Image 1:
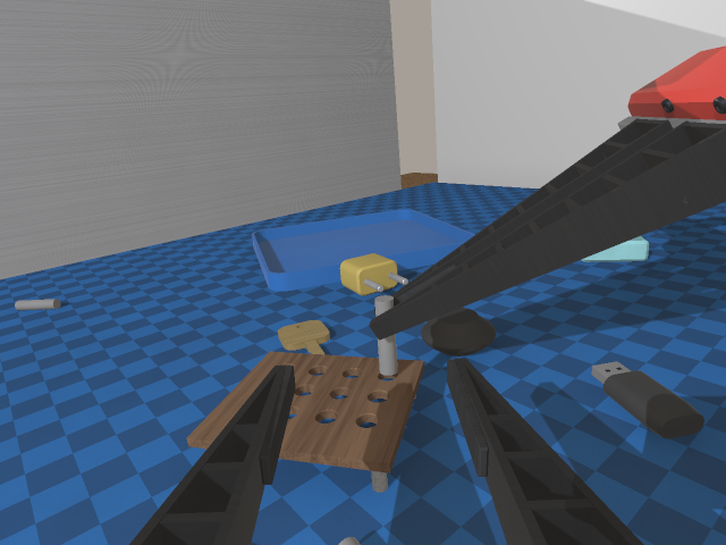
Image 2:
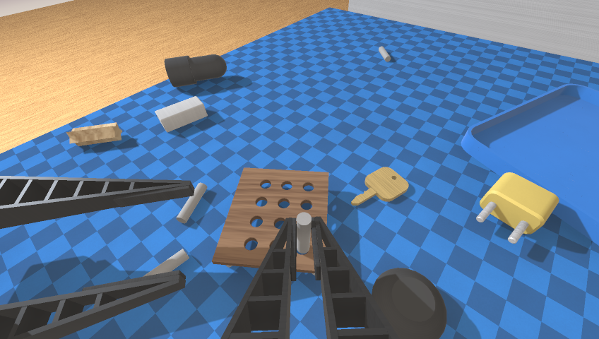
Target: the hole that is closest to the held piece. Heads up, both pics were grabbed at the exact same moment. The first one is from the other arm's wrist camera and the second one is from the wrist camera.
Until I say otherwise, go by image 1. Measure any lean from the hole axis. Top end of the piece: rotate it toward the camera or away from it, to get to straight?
Toward
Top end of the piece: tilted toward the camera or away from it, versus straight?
Away
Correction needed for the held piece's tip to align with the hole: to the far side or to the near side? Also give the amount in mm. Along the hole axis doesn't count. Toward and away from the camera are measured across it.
0.5 mm to the near side
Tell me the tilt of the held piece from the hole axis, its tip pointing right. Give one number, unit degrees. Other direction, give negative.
-1
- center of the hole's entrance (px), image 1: (387, 375)
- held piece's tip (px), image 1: (388, 371)
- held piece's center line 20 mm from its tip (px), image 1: (385, 325)
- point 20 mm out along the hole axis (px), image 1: (384, 330)
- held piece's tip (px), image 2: (303, 247)
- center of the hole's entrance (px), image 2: (302, 247)
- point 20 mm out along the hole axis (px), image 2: (301, 230)
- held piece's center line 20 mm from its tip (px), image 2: (303, 230)
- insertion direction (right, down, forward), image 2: [0.03, 0.68, 0.74]
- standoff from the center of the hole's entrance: 1.6 mm
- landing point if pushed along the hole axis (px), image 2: (303, 248)
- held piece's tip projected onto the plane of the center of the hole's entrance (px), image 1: (389, 374)
